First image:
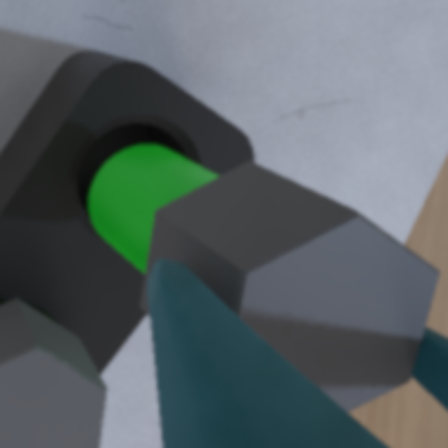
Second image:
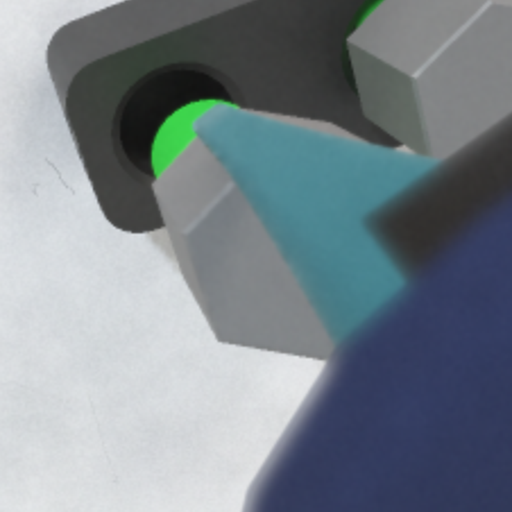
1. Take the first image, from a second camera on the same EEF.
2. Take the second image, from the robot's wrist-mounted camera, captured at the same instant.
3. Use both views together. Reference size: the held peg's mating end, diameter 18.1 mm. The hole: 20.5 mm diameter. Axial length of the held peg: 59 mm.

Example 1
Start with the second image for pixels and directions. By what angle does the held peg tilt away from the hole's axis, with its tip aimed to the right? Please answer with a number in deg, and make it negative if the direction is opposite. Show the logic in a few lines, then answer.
Tip at (207, 154)
10 mm back along its center line: (219, 166)
If it were straight, that would be at (223, 174)
The difference has a component of 4.4 px to the left
At about 6.46 px/mm, that's 4.4 / 6.46 = 0.7 mm
Its rear end leans asin(0.7 / 10) = 4° that way, so its tip points to the right
=> +4
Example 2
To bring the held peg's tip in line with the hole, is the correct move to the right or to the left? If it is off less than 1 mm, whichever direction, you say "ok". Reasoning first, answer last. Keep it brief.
Tip at (207, 154), hole at (179, 128)
Gap along the axis ≈ 12.1 mm
Pushed straight in, it lands at (190, 132)
Its miss has a component of 11.4 px to the right
Scale that way ≈ 5.72 px/mm
Offset = 11.4 / 5.72 = 2.0 mm
=> Left
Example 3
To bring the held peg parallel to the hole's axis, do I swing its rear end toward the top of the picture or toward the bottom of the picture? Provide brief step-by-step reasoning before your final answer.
Tip at (207, 154)
10 mm back along its center line: (219, 166)
If it were straight, that would be at (223, 174)
The difference has a component of 7.6 px toward the top of the picture
At about 6.09 px/mm, that's 7.6 / 6.09 = 1.2 mm
Its rear end leans asin(1.2 / 10) = 7° that way, so its tip points toward the bottom of the picture
=> Down
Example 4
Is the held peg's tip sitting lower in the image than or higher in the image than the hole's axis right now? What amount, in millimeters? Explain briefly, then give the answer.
Tip at (207, 154), hole at (179, 128)
Gap along the axis ≈ 12.1 mm
Pushed straight in, it lands at (190, 132)
Its miss has a component of 3.7 px toward the bottom of the picture
Scale that way ≈ 5.48 px/mm
Offset = 3.7 / 5.48 = 0.7 mm
=> Lower, 0.7 mm
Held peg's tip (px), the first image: (140, 197)
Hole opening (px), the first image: (135, 181)
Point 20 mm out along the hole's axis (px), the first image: (165, 203)
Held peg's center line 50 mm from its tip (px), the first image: (291, 301)
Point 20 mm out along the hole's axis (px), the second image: (207, 165)
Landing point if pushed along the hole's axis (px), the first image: (124, 184)
